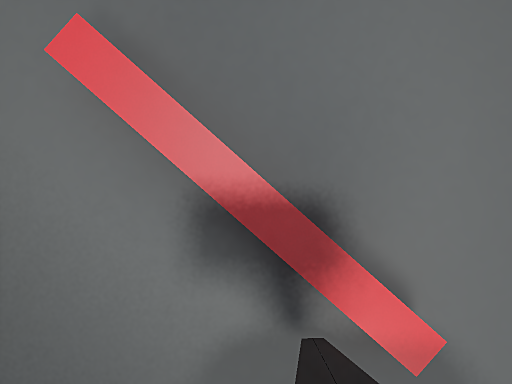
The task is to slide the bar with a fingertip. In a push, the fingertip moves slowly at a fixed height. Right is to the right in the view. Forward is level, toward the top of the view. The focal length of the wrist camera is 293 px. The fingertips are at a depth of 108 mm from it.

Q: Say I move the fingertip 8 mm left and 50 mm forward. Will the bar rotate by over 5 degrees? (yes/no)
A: yes
